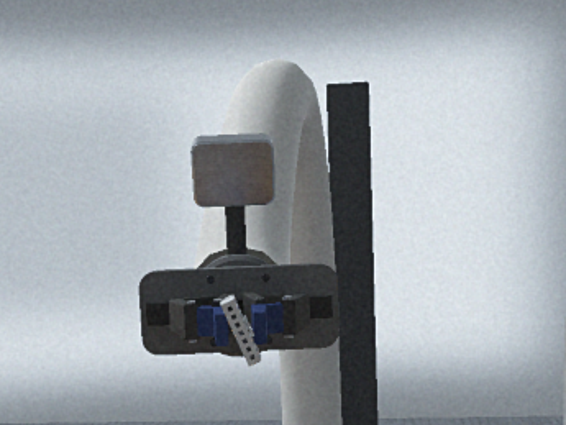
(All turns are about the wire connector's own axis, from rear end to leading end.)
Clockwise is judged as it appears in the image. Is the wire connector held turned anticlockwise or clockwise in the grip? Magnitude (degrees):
22° anticlockwise
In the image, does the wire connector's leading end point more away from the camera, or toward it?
Toward
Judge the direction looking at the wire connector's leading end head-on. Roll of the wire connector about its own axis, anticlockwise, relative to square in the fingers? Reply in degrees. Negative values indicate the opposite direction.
22
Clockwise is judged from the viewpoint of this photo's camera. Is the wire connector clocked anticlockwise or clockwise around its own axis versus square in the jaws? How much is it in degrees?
22° anticlockwise
